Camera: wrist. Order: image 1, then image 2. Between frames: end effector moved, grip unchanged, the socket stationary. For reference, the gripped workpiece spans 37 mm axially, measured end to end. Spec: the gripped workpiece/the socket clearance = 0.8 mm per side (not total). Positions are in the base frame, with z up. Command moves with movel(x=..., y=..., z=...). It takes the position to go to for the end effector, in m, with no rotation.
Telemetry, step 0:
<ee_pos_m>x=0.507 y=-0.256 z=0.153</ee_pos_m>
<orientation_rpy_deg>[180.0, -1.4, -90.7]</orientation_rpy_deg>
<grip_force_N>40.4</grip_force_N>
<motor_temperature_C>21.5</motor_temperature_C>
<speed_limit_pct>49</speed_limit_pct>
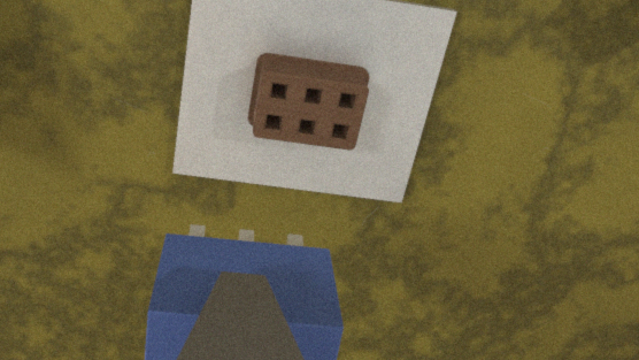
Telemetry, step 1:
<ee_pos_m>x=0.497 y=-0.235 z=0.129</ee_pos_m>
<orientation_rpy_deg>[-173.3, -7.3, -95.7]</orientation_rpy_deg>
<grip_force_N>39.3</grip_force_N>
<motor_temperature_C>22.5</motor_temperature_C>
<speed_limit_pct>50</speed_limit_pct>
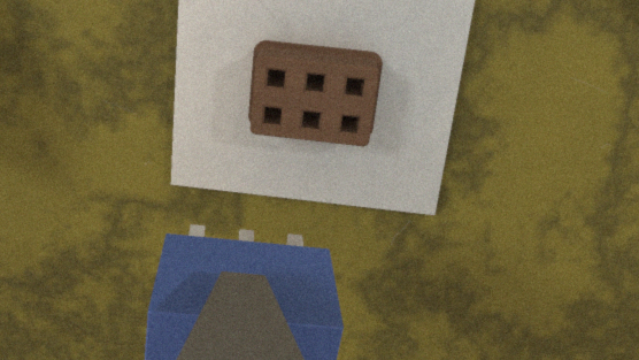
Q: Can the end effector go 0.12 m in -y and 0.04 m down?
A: movel(x=0.497, y=-0.355, z=0.089)
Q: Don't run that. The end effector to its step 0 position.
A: movel(x=0.507, y=-0.256, z=0.153)
